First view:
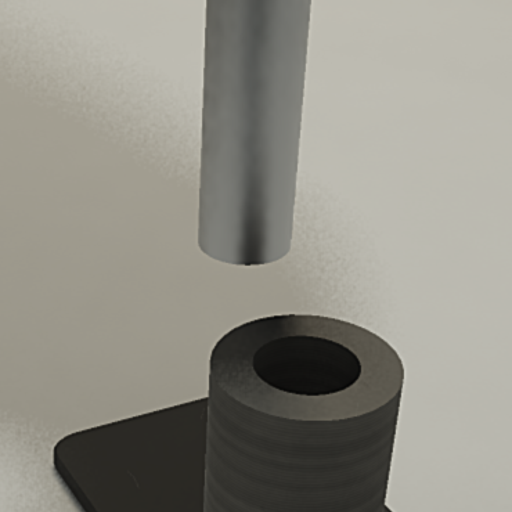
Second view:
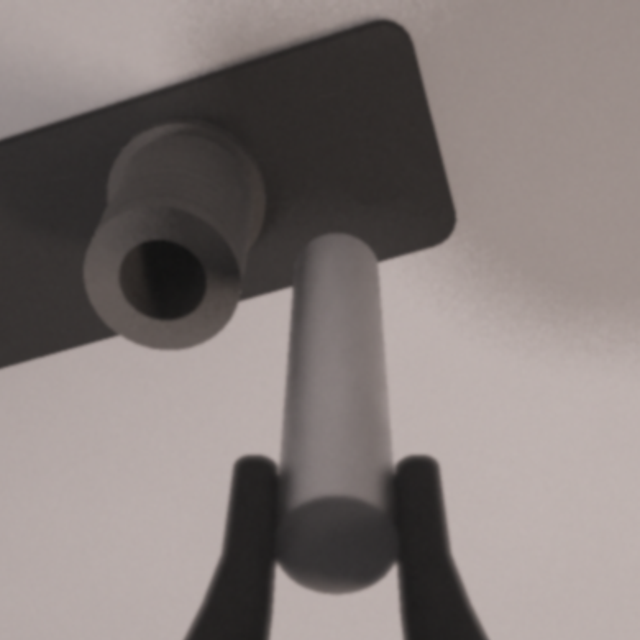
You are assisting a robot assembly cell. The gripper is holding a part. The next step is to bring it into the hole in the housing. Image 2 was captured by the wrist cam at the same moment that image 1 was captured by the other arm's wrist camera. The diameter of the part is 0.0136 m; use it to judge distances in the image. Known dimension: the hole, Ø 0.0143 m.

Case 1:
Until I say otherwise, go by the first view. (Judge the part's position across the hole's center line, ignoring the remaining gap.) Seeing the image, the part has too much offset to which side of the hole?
The left

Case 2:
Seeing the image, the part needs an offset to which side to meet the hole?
The right

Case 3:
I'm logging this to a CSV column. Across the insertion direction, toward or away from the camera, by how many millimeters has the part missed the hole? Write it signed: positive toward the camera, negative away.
-26.4
